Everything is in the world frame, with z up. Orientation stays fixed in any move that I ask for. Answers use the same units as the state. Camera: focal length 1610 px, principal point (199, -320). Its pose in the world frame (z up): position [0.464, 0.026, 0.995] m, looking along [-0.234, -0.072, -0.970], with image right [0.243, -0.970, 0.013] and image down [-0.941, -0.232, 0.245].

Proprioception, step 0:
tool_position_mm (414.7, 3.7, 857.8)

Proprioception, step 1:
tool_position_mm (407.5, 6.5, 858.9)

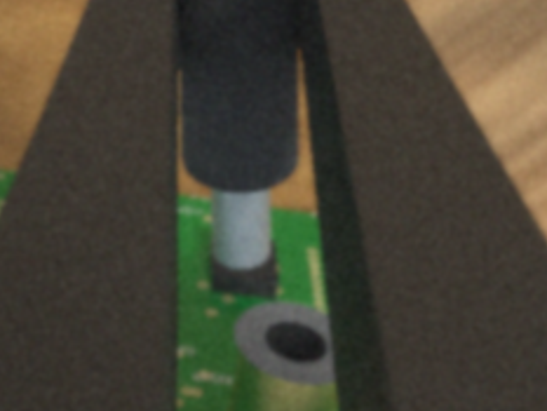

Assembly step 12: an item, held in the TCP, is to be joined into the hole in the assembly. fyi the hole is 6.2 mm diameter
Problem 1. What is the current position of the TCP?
(407.5, 6.5, 858.9)

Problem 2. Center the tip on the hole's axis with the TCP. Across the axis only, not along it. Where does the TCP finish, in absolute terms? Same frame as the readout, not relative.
(408.0, 0.0, 860.5)
